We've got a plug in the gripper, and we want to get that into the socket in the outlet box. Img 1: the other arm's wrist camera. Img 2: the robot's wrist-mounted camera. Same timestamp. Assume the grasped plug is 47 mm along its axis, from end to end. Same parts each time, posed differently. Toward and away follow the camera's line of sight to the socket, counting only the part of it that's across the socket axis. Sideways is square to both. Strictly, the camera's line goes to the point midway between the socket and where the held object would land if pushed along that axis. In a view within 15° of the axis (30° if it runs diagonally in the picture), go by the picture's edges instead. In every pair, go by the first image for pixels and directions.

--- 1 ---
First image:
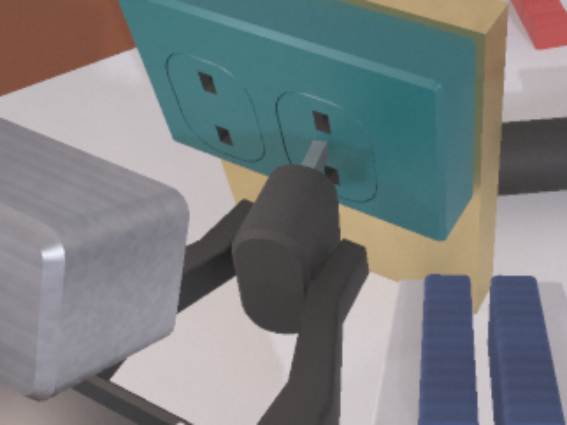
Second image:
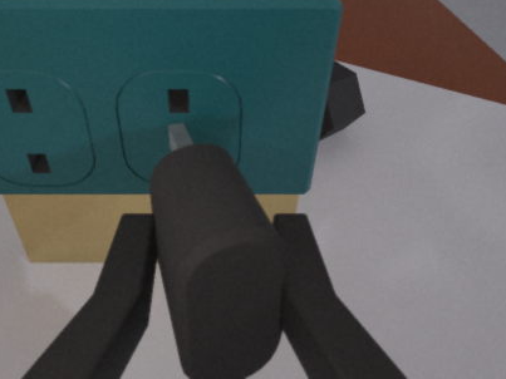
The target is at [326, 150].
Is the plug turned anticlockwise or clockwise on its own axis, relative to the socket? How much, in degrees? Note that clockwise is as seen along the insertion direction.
0°

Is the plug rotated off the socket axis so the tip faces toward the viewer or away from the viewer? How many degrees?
18° away

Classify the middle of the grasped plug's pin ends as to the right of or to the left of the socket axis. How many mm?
4.6 mm right

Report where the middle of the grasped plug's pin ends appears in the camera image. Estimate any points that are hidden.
[323, 178]

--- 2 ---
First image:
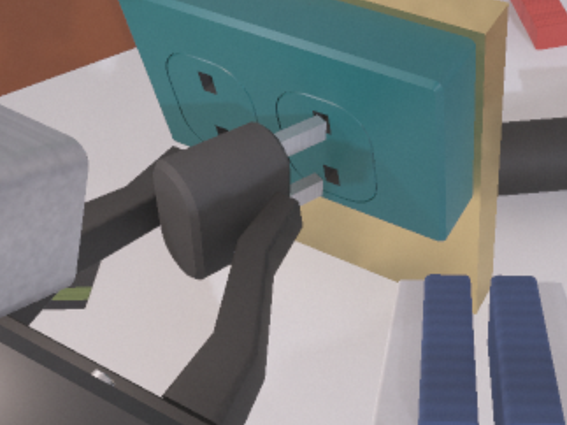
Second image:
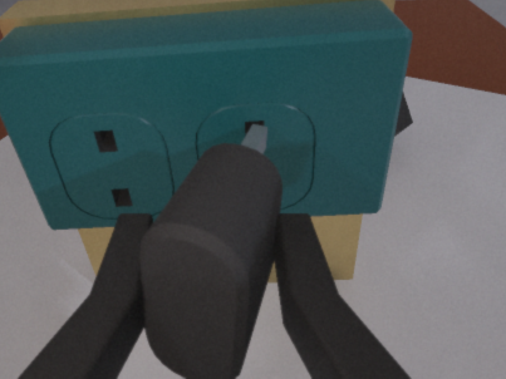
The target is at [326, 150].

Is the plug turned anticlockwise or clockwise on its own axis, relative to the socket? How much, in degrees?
5° clockwise

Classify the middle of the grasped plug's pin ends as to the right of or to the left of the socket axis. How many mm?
0.2 mm left

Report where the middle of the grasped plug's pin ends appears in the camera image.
[321, 155]

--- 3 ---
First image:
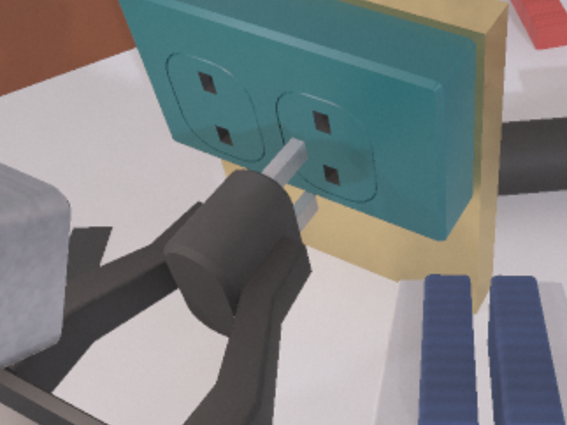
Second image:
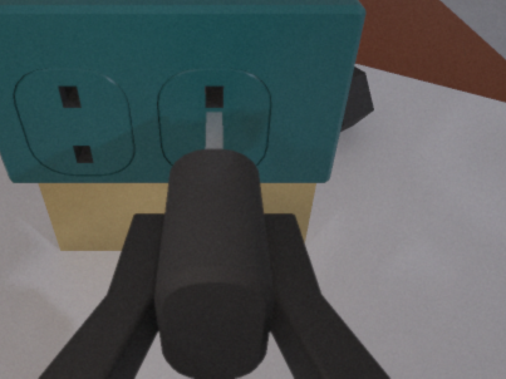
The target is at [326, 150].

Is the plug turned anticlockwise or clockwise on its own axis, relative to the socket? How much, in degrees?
0°

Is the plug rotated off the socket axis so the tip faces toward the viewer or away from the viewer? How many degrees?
0°

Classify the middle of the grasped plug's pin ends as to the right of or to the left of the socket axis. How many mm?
0.0 mm

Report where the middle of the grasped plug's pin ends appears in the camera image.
[307, 174]

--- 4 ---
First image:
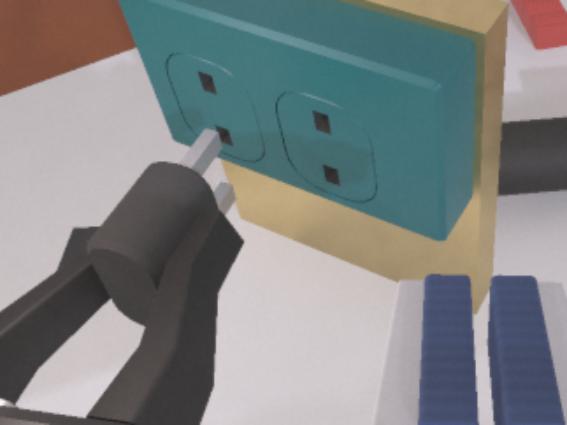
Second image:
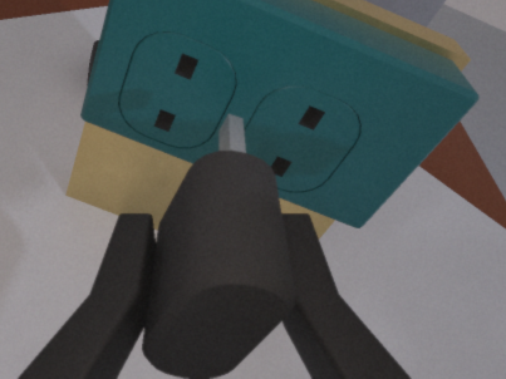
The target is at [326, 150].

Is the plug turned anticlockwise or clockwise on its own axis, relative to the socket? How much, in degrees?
2° clockwise

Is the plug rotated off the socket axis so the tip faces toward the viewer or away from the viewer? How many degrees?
6° away

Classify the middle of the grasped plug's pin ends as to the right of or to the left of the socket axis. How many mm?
19.9 mm left

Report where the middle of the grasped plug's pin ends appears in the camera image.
[222, 164]

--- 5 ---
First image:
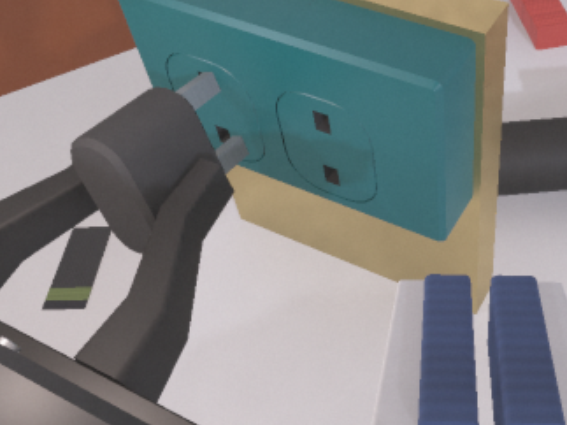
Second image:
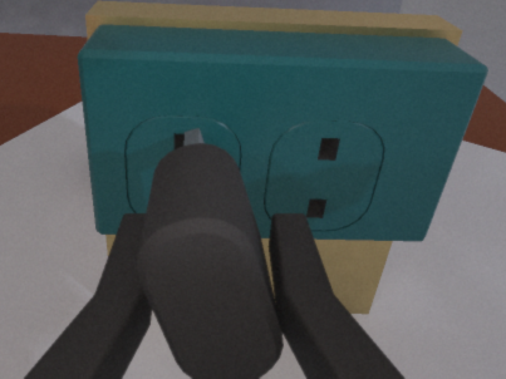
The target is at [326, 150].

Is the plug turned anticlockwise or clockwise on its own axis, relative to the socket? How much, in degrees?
19° anticlockwise

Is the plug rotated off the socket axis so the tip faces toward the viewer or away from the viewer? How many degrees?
8° away

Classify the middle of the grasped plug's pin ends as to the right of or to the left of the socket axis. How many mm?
28.8 mm left

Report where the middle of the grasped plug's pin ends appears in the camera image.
[227, 113]
